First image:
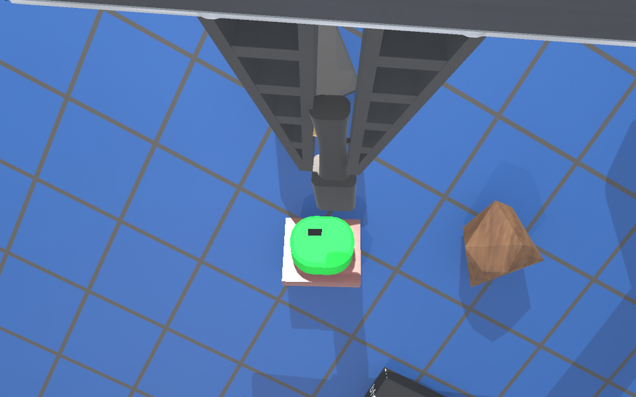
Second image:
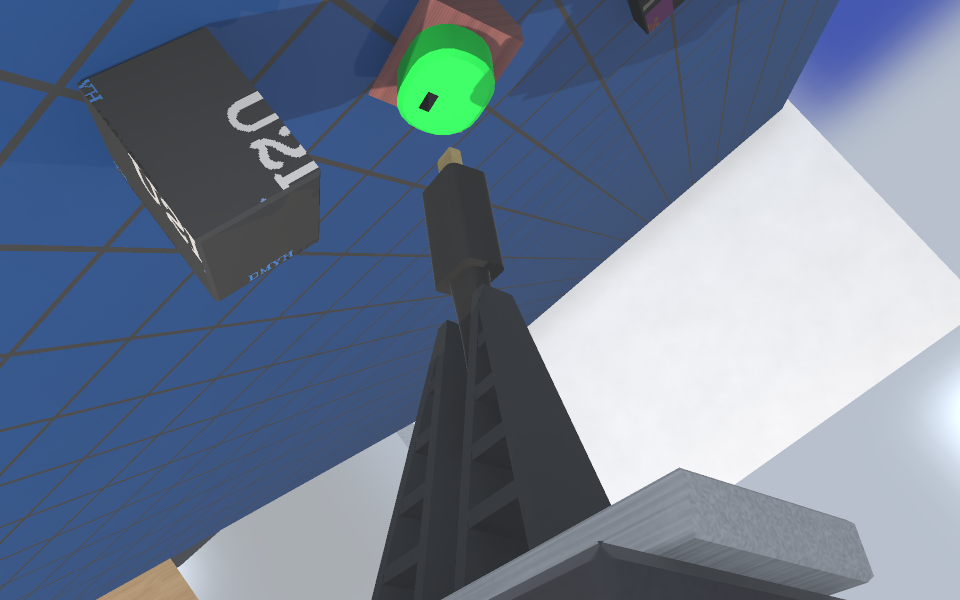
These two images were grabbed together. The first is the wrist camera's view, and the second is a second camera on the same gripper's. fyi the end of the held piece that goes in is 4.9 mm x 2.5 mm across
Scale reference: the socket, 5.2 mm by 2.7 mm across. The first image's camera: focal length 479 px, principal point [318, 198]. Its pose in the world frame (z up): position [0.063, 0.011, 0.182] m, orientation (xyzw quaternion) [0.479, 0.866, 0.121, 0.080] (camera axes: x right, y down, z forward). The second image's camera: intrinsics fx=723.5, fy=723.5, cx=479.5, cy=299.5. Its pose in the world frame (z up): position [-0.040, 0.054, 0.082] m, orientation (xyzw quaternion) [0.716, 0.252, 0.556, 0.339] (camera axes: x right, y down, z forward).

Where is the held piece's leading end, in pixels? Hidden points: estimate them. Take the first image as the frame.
[336, 204]

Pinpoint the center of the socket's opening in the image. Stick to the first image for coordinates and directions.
[314, 232]

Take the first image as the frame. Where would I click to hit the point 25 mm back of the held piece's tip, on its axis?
[334, 177]

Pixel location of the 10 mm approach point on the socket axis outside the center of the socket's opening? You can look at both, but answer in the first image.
[314, 221]

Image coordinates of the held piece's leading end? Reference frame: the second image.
[448, 154]

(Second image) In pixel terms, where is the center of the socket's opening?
[428, 102]

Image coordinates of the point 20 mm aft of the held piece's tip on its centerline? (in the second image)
[461, 234]

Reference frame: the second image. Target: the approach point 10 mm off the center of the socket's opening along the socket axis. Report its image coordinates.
[429, 130]

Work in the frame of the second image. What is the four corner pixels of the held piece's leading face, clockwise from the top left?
[449, 146], [458, 149], [447, 162], [438, 159]

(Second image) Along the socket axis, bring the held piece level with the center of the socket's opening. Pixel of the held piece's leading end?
[443, 77]

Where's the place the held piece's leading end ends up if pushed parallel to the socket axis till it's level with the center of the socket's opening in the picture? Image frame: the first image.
[334, 232]

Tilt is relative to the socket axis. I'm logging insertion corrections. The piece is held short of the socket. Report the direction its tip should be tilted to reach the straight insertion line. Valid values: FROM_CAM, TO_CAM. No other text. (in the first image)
TO_CAM

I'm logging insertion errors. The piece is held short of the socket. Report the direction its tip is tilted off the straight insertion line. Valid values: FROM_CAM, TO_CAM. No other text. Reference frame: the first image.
FROM_CAM

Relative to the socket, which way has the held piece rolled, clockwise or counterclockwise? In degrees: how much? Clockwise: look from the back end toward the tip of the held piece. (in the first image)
3° clockwise

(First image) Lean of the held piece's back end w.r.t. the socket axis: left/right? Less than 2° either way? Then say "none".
Left

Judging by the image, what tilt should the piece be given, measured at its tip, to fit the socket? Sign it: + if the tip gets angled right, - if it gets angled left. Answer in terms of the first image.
-3°
